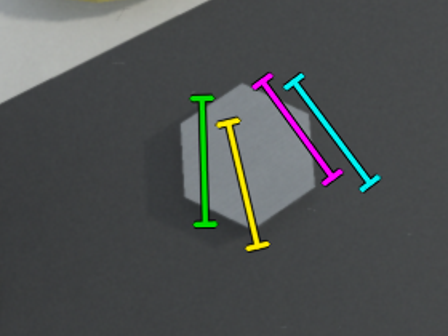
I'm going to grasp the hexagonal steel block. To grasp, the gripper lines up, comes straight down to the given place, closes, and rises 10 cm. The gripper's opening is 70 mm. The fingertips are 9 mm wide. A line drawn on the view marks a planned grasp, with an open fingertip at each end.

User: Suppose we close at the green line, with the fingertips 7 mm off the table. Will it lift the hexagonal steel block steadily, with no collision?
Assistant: No
